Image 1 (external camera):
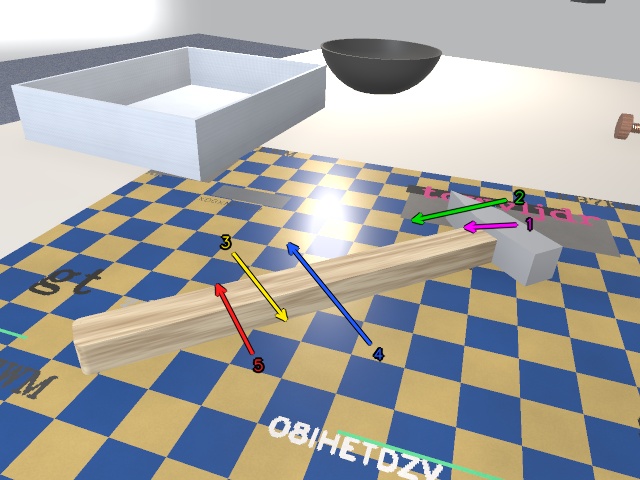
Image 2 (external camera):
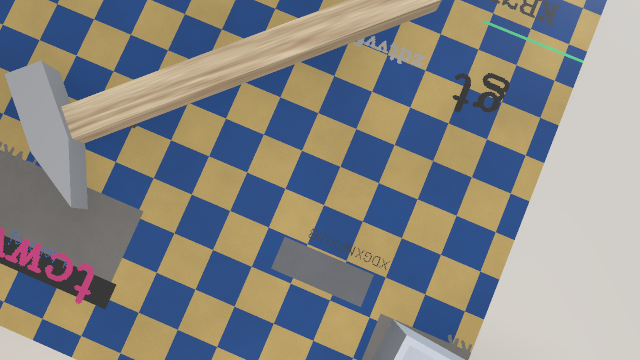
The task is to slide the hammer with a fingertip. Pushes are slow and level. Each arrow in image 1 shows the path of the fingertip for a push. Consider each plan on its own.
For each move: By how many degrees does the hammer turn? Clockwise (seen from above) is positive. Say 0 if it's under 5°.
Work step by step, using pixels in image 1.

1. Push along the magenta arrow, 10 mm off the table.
Center of mass: (476, 244)
Path: (515, 224) to (466, 227)
Looking along the push, its line passes 26 mm right of the center of mass.
Pushing on the right turns it counterclockwise.
Answer: -8

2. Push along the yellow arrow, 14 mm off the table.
Center of mass: (476, 244)
Path: (233, 253) to (285, 319)
Looking along the push, its line passes 148 mm right of the center of mass.
Pushing on the right turns it counterclockwise.
Answer: -17

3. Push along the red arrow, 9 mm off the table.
Center of mass: (476, 244)
Path: (252, 353) to (217, 285)
Looking along the push, its line passes 169 mm left of the center of mass.
Pushing on the left turns it clockwise.
Answer: 15

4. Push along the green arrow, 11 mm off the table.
Center of mass: (476, 244)
Path: (505, 200) to (413, 220)
Looking along the push, its line passes 46 mm right of the center of mass.
Pushing on the right turns it counterclockwise.
Answer: -43
